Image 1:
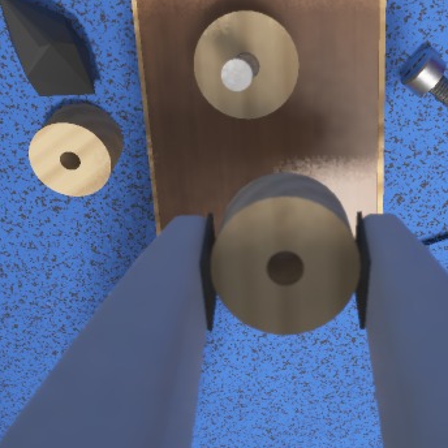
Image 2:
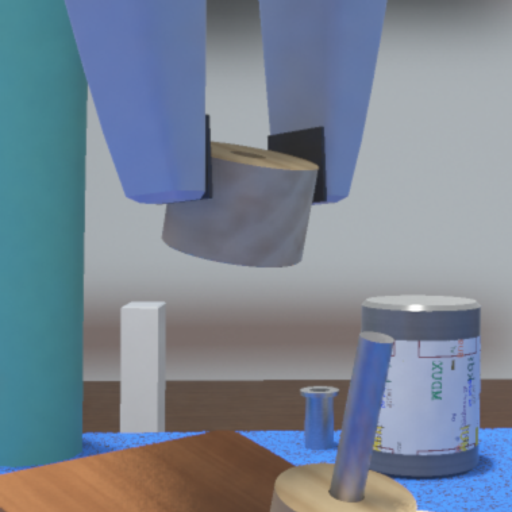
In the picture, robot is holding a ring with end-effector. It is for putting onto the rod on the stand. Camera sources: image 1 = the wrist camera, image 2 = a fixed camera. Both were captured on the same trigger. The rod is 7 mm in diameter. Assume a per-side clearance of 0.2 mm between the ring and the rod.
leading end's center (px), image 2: (232, 248)
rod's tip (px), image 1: (236, 75)
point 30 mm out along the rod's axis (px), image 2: (405, 189)
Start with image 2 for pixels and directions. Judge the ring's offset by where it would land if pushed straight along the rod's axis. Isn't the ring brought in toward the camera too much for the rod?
No
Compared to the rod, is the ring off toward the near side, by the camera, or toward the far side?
Toward the far side, 17.7 mm.
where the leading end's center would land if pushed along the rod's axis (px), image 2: (226, 288)
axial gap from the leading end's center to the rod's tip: 8.8 mm
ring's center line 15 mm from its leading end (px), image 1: (285, 259)
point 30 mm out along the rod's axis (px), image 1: (223, 87)
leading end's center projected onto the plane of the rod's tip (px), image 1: (285, 222)
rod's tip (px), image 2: (376, 337)
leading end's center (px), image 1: (285, 234)
